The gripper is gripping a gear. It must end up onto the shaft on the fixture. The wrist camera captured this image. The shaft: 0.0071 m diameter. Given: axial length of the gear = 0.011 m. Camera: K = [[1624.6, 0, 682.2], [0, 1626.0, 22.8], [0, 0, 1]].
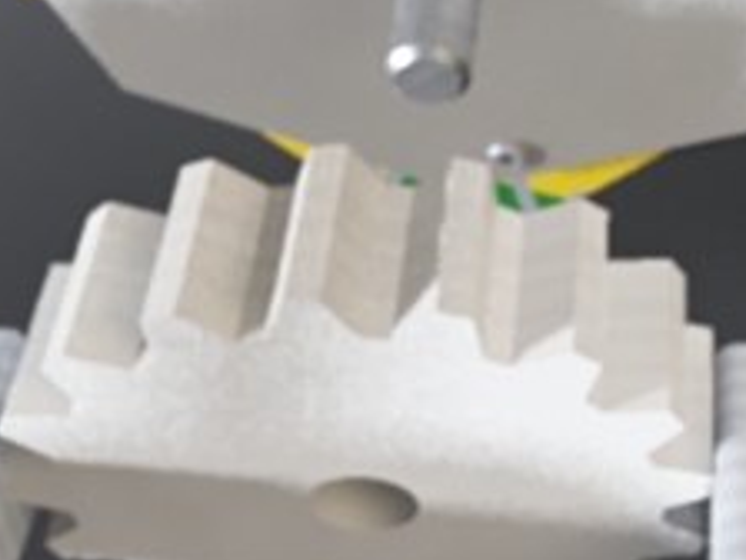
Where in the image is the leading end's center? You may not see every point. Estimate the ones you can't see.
(385, 357)
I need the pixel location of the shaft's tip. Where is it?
(427, 81)
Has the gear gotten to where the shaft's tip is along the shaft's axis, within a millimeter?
no
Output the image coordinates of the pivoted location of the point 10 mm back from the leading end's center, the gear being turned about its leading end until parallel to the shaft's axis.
(366, 484)
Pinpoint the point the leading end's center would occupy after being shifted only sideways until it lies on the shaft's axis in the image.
(385, 357)
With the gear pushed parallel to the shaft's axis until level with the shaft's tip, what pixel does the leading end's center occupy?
(427, 80)
